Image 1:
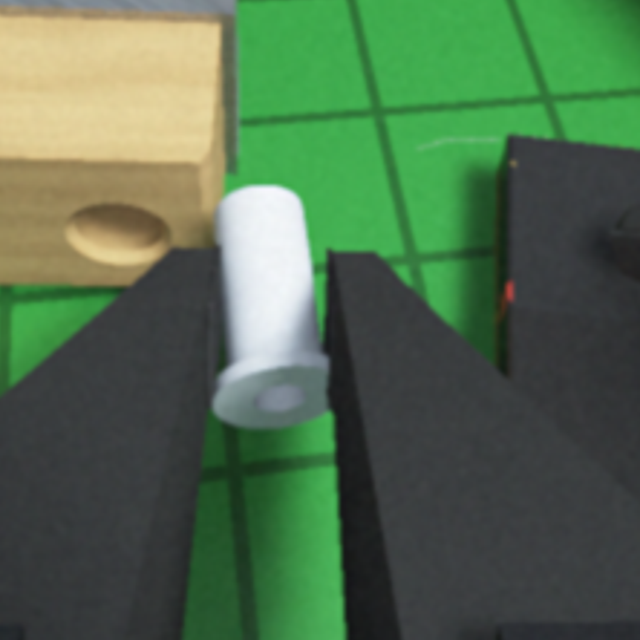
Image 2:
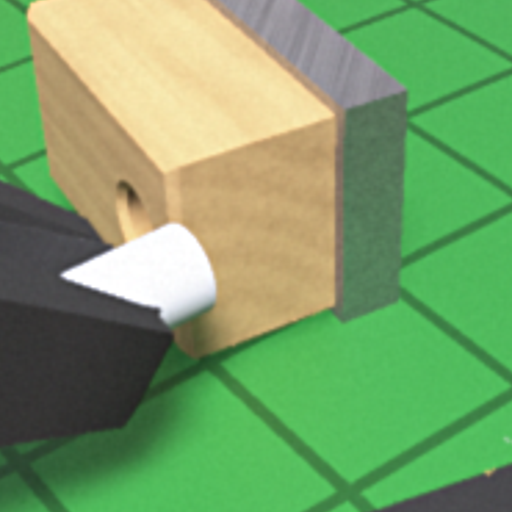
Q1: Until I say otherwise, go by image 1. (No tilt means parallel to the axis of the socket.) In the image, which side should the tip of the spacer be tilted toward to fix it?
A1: Right

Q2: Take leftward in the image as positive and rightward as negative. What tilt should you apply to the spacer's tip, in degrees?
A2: -7°

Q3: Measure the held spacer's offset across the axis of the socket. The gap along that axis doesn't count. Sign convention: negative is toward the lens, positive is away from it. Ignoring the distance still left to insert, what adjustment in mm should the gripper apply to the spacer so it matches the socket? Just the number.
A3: 9.7

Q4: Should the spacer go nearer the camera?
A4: No

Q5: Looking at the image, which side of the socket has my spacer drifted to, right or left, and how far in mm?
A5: Right, 20.5 mm

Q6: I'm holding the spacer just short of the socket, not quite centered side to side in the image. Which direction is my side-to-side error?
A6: Rightward.
